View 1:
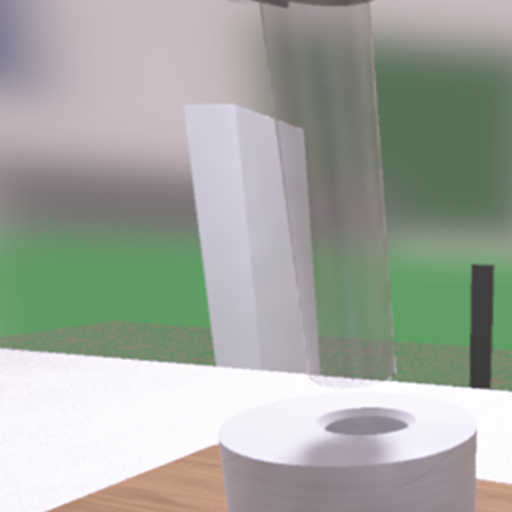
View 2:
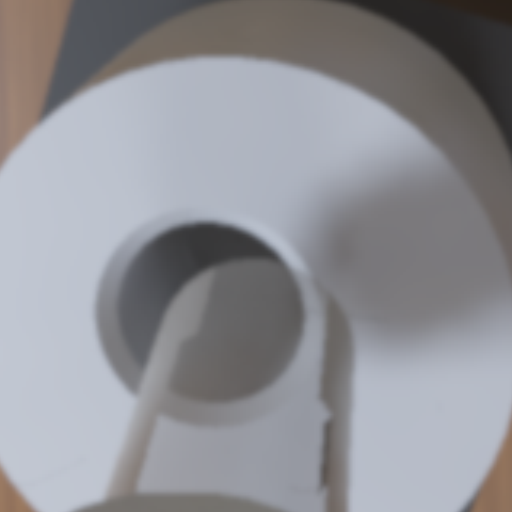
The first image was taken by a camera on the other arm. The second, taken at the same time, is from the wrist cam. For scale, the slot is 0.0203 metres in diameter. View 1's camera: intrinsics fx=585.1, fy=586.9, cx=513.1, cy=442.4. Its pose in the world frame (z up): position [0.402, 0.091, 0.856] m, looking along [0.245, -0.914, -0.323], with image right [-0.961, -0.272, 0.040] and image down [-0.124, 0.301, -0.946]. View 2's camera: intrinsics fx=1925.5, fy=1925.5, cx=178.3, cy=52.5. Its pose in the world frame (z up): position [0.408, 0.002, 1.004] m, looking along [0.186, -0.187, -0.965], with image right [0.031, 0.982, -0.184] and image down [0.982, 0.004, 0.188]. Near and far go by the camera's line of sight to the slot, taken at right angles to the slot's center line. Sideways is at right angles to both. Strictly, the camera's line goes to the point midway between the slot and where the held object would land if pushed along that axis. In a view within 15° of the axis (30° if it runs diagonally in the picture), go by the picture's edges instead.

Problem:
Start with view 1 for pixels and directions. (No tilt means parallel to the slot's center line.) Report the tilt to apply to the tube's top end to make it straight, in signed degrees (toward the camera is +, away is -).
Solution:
-4°

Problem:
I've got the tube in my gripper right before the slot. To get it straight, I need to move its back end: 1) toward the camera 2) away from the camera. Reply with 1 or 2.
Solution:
2

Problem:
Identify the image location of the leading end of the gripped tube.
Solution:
(353,377)

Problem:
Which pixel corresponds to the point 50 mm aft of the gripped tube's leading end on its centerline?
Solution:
(328,129)

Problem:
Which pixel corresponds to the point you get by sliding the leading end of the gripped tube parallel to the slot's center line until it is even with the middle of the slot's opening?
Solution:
(355,428)

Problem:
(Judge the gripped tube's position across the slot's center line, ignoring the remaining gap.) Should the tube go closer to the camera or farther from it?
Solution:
Farther

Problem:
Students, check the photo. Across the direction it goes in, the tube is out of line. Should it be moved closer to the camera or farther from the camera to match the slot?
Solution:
Farther

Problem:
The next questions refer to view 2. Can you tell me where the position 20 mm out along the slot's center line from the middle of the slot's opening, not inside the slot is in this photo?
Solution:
(171,386)

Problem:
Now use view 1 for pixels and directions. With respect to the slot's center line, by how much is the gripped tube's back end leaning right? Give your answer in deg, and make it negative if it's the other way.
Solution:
-3

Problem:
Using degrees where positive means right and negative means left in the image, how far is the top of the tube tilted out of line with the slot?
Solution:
-3°

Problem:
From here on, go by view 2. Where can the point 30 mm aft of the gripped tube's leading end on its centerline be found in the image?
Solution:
(233,475)

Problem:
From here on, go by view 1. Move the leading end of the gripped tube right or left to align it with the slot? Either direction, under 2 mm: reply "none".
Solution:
Right

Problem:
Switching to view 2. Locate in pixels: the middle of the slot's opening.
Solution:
(207,318)

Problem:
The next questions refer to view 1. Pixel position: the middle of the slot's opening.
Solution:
(366,420)

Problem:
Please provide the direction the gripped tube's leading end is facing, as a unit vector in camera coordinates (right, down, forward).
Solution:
[-0.01, 0.92, 0.39]

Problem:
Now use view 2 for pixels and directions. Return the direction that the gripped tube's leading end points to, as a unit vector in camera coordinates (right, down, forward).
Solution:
[0.10, -0.20, 0.98]

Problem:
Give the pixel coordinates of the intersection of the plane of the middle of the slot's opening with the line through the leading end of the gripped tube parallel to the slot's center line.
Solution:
(273,310)

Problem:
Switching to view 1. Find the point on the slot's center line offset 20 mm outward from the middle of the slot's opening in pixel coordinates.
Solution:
(363,338)

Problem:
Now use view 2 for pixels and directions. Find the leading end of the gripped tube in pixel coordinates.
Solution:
(256,350)
